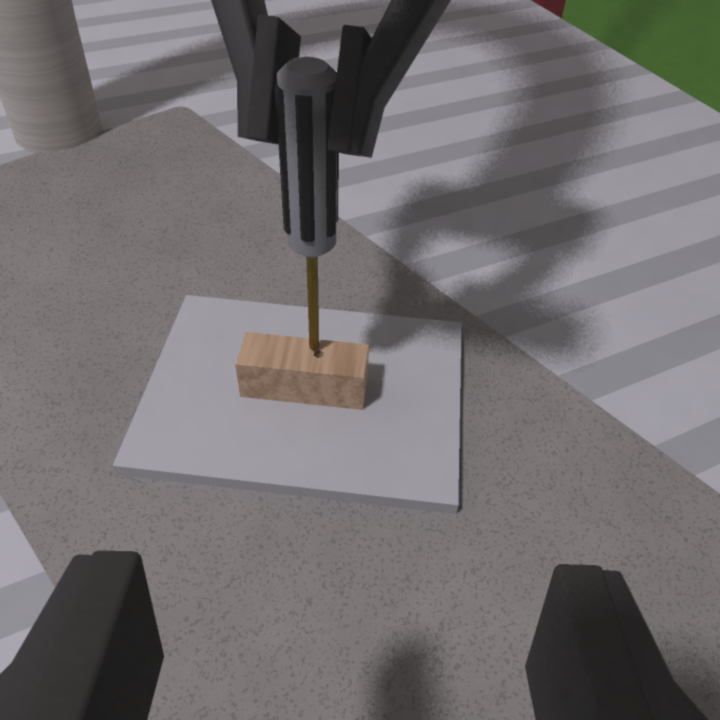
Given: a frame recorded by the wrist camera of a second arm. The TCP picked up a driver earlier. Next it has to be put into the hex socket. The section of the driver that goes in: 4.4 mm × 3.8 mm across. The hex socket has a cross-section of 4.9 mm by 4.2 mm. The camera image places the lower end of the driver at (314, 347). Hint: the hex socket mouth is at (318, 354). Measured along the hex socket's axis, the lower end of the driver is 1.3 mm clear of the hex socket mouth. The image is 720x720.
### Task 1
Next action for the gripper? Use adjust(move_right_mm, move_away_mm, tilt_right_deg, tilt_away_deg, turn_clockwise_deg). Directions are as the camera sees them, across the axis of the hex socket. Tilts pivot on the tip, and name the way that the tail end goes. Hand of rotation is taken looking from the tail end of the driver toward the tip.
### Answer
adjust(1.8, -2.7, 0, 0, -6)
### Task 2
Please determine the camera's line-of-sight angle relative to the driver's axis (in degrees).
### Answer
44
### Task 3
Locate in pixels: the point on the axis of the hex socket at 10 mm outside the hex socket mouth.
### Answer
(318, 337)
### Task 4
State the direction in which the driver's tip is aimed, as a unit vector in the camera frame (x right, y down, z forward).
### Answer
[-0.03, 0.68, 0.73]
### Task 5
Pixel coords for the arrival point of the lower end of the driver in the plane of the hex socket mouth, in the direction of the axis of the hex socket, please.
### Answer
(314, 349)
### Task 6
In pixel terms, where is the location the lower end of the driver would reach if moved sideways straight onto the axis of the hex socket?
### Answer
(318, 352)
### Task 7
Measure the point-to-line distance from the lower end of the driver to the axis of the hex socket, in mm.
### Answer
3.3
